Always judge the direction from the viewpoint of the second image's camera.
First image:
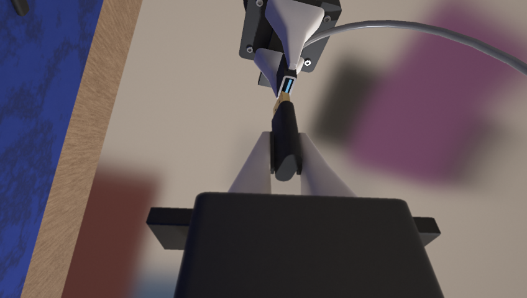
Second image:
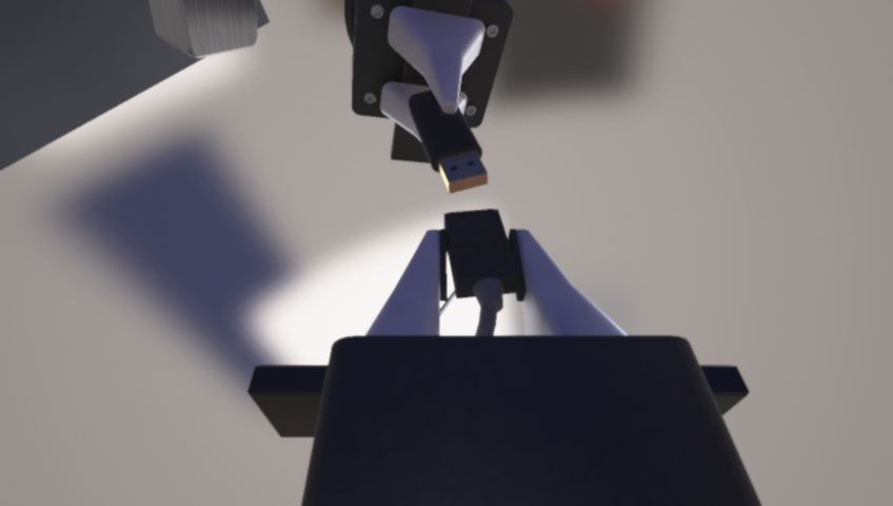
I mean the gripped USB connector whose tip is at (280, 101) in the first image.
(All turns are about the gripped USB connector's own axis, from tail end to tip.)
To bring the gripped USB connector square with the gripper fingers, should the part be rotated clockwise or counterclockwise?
clockwise
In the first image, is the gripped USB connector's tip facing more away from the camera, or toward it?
away
